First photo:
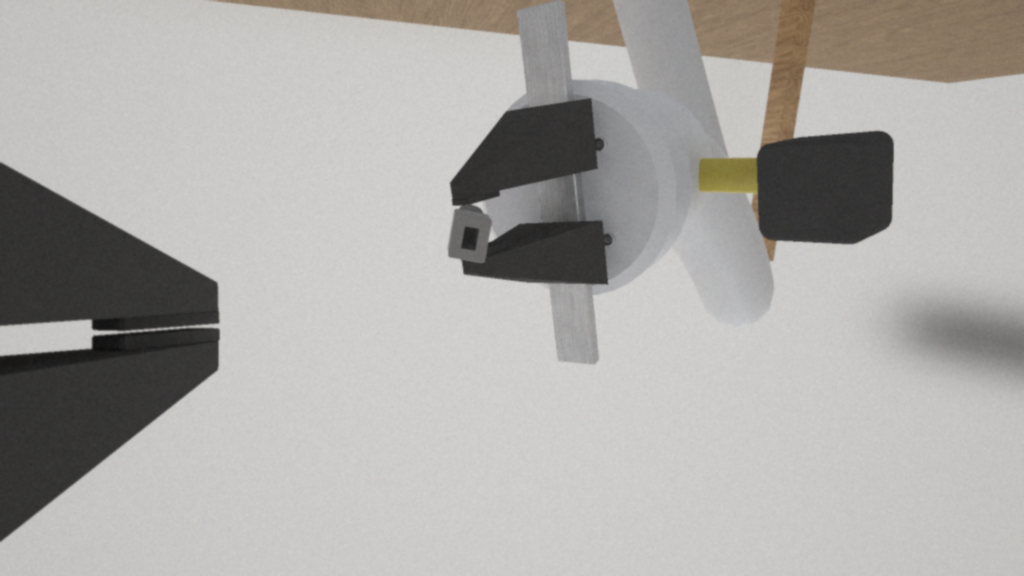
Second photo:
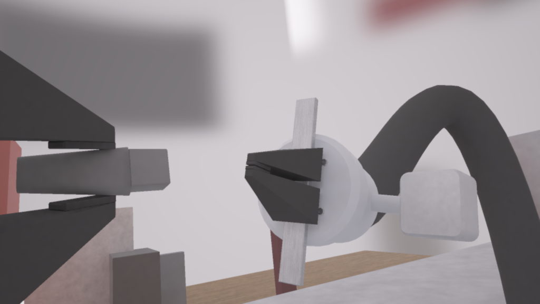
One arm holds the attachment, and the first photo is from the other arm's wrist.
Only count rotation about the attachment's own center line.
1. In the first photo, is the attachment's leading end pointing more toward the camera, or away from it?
toward

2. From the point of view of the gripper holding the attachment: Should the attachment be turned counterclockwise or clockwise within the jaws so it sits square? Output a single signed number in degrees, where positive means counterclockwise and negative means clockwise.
-18

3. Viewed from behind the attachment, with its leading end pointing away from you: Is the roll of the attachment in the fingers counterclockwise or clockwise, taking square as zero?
counterclockwise

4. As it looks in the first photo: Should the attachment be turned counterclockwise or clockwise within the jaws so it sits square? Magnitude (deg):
18° counterclockwise
